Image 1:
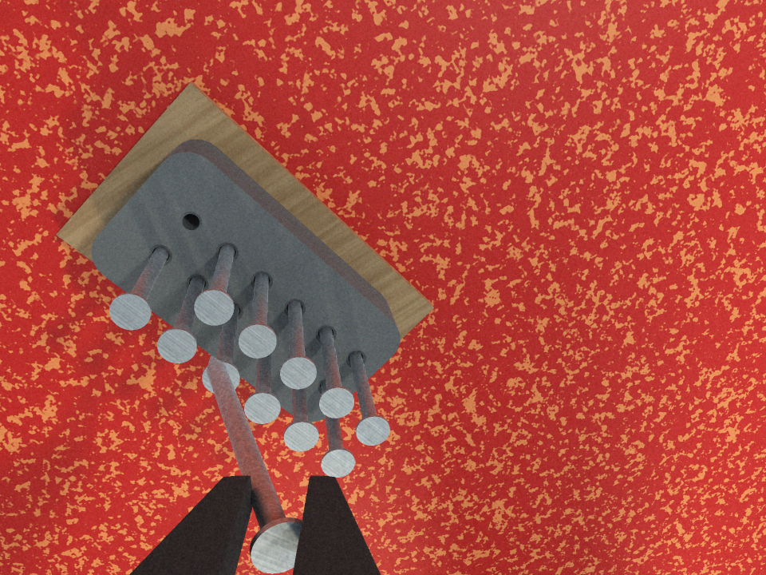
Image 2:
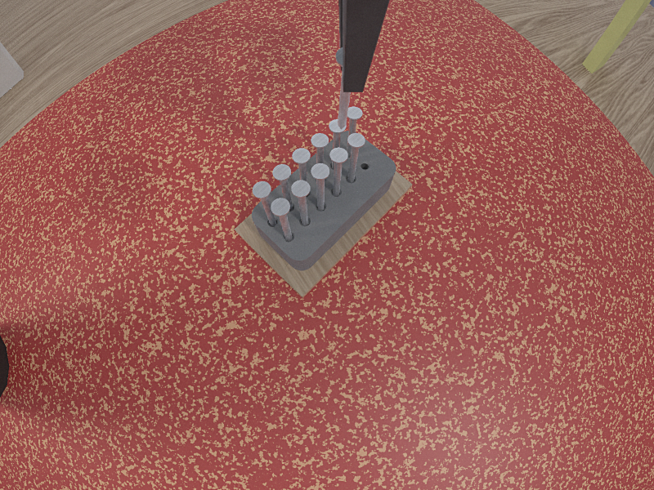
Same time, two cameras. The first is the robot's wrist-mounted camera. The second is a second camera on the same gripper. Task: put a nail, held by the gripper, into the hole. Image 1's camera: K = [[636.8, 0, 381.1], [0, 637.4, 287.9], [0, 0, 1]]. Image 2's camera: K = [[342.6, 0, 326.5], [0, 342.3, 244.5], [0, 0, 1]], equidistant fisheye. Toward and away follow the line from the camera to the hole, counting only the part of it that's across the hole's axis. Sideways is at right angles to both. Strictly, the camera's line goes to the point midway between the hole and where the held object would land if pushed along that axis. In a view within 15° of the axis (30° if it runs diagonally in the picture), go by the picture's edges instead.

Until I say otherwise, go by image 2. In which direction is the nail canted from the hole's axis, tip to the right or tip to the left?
Left
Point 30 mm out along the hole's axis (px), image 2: [370, 138]
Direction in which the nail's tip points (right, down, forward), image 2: [0.00, 0.07, 1.00]
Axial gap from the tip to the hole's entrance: 50.2 mm
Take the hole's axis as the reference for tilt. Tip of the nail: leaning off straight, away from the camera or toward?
Away
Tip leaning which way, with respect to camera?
Away from the camera.
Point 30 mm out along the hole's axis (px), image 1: [175, 256]
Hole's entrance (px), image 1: [190, 222]
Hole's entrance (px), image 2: [364, 165]
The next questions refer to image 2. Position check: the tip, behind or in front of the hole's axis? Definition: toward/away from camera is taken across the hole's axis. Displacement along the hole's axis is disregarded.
In front
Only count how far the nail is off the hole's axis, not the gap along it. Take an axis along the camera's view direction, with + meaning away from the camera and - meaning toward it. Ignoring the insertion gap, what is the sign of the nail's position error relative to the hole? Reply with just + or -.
-
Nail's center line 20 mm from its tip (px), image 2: [343, 111]
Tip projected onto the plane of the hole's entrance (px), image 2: [337, 177]
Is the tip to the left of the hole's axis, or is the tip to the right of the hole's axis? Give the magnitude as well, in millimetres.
16.1 mm left
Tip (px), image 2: [341, 128]
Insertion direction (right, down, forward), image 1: [-0.15, -0.37, 0.92]
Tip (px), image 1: [211, 356]
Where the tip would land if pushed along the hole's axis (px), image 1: [227, 279]
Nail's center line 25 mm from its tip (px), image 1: [232, 413]
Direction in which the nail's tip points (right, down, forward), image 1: [-0.39, -0.35, 0.85]
